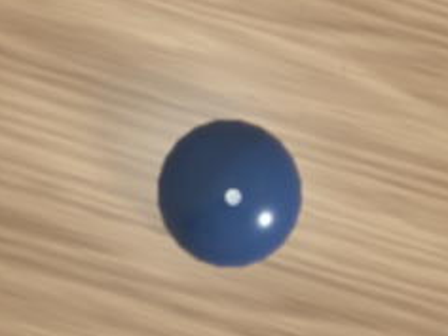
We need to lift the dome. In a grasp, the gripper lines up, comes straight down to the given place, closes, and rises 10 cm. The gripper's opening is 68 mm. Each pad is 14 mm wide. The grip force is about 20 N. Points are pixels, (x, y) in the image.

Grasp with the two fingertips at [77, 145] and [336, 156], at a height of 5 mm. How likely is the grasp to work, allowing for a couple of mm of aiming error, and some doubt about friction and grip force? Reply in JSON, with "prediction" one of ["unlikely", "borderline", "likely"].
{"prediction": "borderline"}
